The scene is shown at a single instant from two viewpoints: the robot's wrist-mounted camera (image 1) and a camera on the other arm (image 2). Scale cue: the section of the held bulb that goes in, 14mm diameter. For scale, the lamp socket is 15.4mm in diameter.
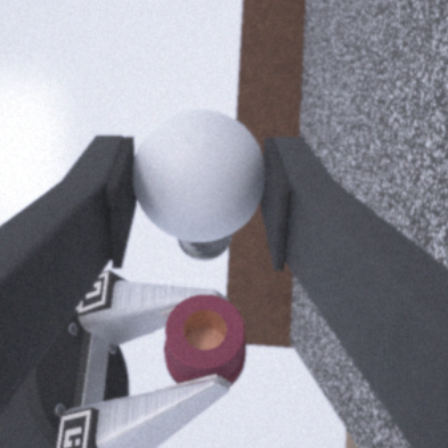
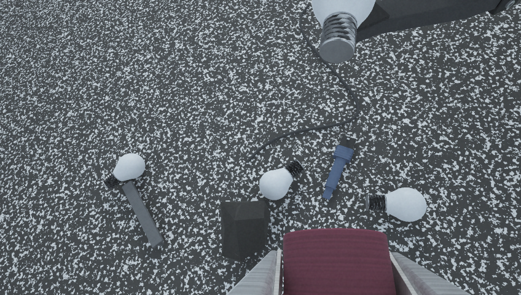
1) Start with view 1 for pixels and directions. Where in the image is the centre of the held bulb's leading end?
(204, 236)
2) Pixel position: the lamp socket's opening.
(204, 329)
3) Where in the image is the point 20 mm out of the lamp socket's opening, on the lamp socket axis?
(204, 302)
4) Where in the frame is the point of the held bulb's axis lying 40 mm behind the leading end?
(196, 150)
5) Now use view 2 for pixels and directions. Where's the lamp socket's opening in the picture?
(332, 235)
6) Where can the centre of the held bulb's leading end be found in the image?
(336, 52)
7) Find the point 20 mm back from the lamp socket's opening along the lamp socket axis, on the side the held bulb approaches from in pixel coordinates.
(327, 170)
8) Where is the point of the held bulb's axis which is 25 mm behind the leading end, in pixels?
(342, 6)
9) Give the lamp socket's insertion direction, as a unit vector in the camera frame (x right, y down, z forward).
[-0.02, 0.90, -0.42]
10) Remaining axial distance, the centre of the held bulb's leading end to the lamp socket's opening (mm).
69.3 mm
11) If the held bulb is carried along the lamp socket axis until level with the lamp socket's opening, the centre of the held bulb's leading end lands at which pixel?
(359, 236)
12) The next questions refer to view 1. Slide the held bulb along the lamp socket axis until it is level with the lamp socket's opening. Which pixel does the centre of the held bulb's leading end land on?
(205, 349)
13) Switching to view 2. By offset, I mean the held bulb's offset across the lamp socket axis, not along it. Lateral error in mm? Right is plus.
7.3 mm
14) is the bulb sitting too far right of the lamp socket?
yes
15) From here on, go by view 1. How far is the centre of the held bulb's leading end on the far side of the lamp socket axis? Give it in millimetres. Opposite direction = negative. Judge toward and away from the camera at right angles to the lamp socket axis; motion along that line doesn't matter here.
-7.5
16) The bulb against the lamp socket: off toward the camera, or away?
toward the camera
